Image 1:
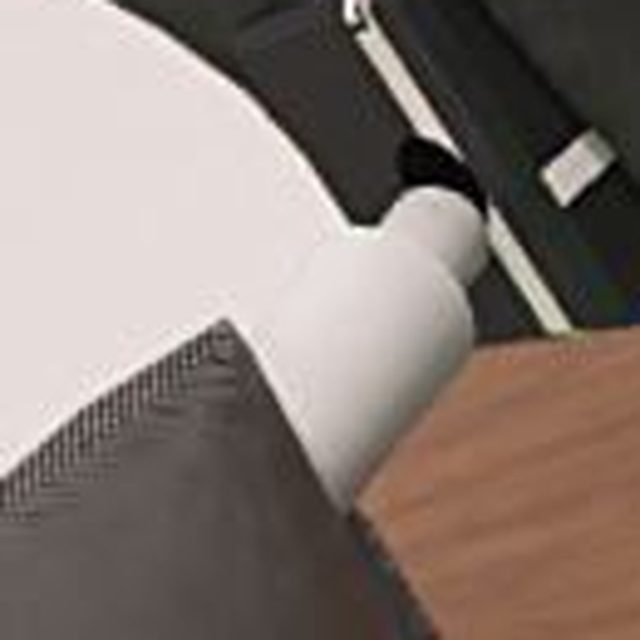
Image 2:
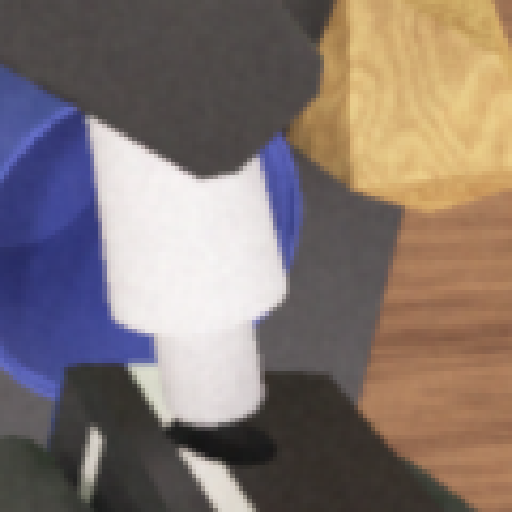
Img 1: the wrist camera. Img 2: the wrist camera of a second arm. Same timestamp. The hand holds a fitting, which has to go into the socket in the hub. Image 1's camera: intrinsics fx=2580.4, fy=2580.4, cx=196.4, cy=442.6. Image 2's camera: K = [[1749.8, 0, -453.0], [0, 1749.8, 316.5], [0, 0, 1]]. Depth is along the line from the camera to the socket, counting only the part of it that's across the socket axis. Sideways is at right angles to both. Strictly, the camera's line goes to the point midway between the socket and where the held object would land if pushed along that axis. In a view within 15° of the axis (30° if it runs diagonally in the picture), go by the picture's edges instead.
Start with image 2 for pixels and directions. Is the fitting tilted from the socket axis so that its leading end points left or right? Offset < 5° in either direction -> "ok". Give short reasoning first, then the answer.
Leading end at (213, 401)
10 mm back along its center line: (191, 260)
If it were straight, that would be at (248, 257)
The difference has a component of 54.8 px left
At about 17.43 px/mm, that's 54.8 / 17.43 = 3.1 mm
Its back end leans asin(3.1 / 10) = 18° that way, so its leading end points right
=> right
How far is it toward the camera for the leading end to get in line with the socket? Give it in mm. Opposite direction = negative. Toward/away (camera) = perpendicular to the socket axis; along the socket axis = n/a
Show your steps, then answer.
Image 2: leading end at (213, 401), socket at (221, 439)
Image 1: leading end at (442, 230), socket at (442, 187)
Let g be the gap along the axis, d the offset away from image 2's camera, and s the offset to the right in image 2
s ≈ -0.9 mm
In image 2 it looks 2.2 mm out along the axis: 0.89 g + 0.45 d = 2.2
In image 1 it looks 1.8 mm across the axis (down is positive): 0.76 d - 0.64 s = 1.8
Solving: g = 1.7 mm, d = 1.6 mm
=> 1.6
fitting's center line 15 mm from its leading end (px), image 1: (323, 392)
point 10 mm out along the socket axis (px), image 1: (322, 295)
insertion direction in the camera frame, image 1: [0.68, -0.61, 0.40]
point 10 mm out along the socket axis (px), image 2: (256, 295)
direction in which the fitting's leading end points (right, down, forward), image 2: [0.28, 0.88, 0.38]
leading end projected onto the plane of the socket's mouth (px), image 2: (208, 425)
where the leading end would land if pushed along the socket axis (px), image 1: (462, 212)
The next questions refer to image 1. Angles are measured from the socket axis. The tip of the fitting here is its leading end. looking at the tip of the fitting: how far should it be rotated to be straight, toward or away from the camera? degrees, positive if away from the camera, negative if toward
-18°
